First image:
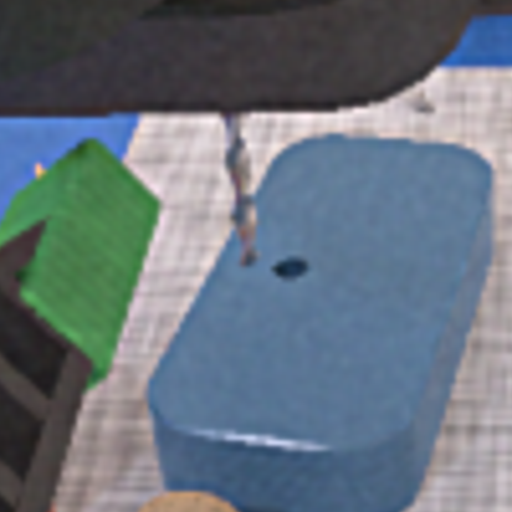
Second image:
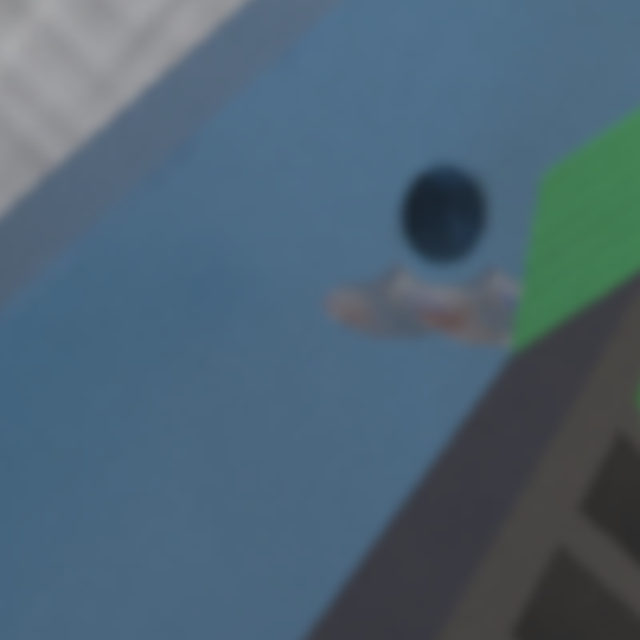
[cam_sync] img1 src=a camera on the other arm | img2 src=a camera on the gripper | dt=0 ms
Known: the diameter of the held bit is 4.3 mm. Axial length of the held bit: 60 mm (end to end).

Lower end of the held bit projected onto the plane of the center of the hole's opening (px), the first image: (254, 302)
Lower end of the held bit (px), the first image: (249, 261)
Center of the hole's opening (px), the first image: (291, 267)
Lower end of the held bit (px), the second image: (355, 299)
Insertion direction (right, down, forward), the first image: [0.06, 0.83, 0.55]
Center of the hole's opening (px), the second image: (446, 215)
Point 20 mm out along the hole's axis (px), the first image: (281, 169)
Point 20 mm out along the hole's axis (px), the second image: (622, 214)

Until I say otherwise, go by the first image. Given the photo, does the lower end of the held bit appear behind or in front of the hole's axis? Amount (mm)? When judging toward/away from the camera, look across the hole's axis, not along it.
In front, 9.0 mm

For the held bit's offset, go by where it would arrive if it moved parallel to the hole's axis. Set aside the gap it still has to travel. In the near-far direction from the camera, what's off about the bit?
It's too near the camera.
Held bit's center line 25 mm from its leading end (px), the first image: (233, 131)
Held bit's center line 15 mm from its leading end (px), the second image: (488, 305)
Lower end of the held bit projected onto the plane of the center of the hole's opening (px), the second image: (289, 296)
